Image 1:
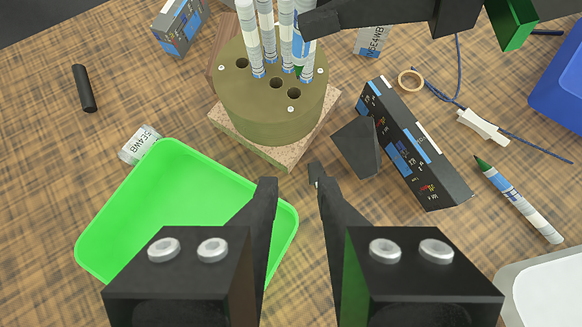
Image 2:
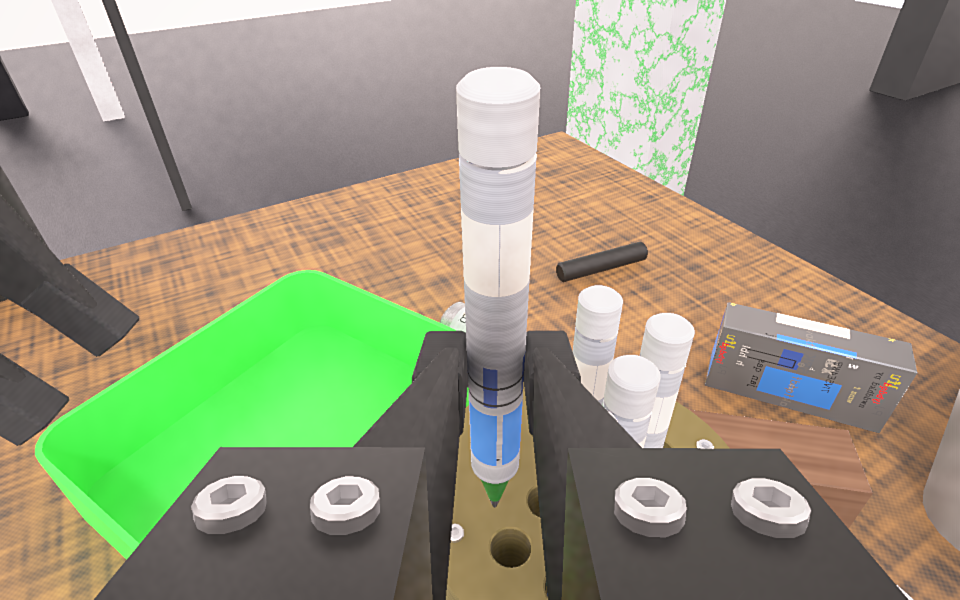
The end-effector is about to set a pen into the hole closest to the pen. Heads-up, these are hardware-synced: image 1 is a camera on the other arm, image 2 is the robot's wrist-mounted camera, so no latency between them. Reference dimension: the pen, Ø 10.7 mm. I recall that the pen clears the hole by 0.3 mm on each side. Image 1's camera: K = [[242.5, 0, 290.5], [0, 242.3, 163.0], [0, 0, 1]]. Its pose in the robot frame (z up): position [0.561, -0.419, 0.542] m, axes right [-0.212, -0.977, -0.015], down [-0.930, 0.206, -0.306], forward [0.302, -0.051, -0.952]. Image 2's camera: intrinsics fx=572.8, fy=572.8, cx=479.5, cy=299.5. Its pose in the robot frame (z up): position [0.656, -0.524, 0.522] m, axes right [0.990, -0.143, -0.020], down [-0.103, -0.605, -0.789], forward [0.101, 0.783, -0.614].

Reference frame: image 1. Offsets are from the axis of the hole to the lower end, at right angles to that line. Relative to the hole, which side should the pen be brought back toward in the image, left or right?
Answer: Left
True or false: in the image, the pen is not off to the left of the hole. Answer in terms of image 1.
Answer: True
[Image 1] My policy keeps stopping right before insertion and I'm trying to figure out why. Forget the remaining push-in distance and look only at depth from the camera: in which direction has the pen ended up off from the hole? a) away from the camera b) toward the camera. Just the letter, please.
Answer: b
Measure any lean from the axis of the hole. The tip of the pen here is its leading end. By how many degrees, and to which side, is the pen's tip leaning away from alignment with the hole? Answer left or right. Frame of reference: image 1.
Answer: 3 degrees, left
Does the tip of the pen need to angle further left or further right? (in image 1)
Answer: Further right
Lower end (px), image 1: [297, 78]
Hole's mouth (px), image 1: [293, 92]
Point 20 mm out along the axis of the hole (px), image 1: [293, 76]
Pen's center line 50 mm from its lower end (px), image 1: [304, 16]
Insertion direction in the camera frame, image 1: [0.01, 0.31, 0.95]
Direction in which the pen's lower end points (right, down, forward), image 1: [-0.04, 0.32, 0.95]
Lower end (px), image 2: [494, 505]
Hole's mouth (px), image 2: [510, 546]
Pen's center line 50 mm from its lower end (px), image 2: [495, 368]
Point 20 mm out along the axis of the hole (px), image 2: [511, 505]
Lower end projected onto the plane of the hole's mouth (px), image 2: [495, 555]
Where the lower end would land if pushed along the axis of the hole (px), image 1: [297, 97]
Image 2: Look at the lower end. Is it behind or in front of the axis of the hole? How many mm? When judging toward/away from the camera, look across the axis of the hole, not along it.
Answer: In front, 2 mm
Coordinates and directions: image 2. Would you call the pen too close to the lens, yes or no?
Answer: Yes
